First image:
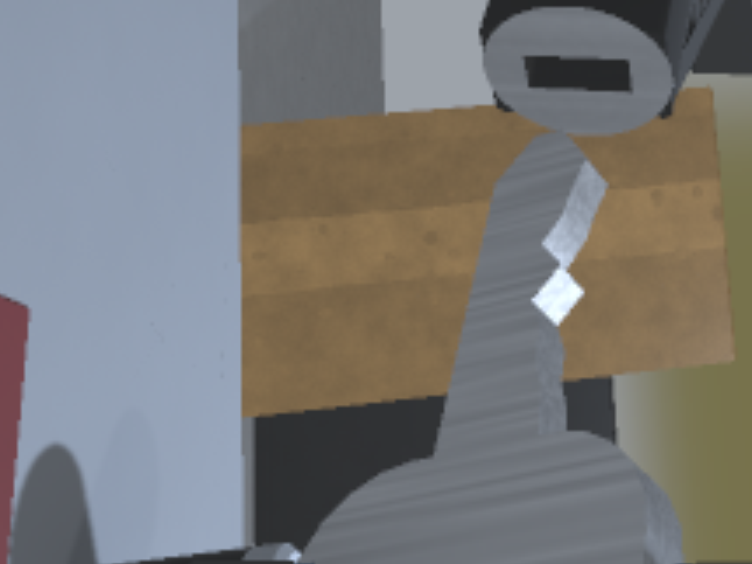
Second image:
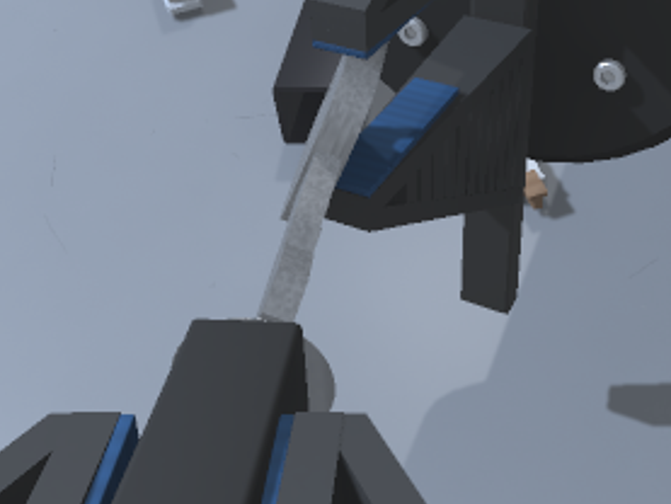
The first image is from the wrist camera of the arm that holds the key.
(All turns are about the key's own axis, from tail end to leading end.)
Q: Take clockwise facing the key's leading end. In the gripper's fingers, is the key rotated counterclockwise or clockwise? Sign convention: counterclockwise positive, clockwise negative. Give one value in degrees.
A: -21.9
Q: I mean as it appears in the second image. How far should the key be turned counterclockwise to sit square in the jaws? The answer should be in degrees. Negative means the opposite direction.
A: 21.9
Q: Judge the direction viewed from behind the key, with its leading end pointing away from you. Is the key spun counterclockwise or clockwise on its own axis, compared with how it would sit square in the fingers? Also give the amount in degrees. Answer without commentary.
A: Counterclockwise, 21.9°
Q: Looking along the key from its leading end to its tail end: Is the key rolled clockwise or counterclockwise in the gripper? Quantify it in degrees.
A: Clockwise, 21.9°
